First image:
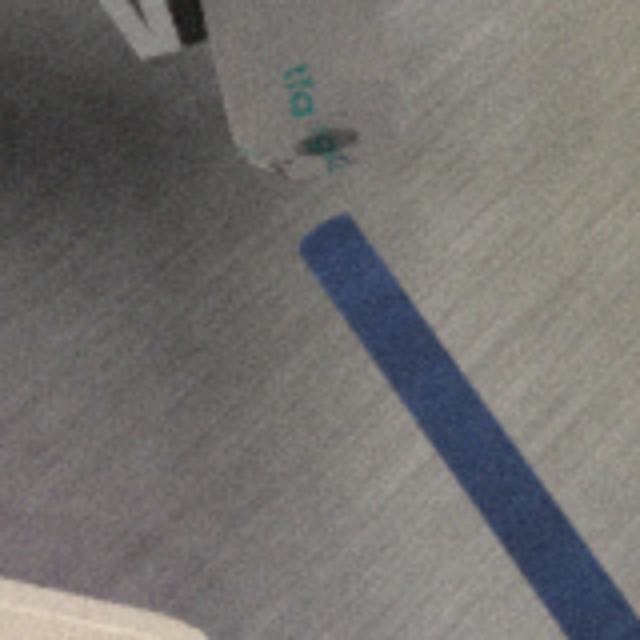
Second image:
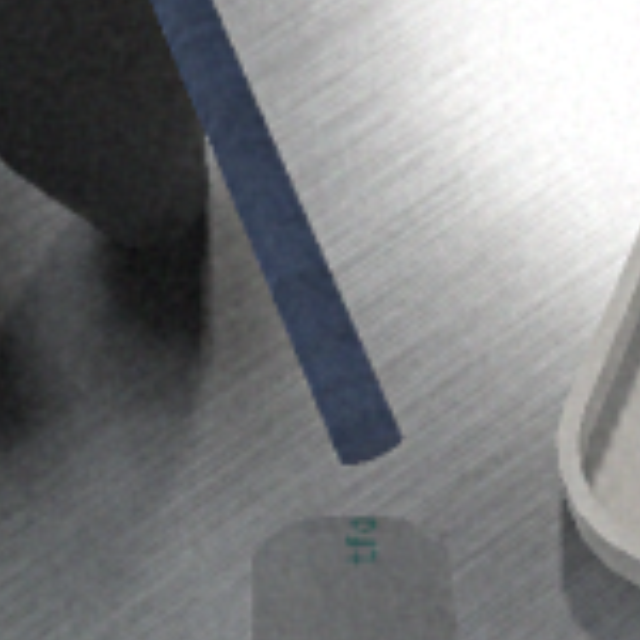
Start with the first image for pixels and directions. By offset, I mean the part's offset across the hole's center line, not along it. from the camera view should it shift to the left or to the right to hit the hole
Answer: to the right

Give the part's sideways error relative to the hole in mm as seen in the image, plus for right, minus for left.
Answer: -2 mm

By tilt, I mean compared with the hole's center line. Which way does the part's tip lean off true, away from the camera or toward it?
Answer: Away

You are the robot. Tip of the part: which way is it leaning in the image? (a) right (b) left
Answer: b

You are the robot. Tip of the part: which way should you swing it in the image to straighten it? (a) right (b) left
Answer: a

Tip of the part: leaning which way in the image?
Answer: Left
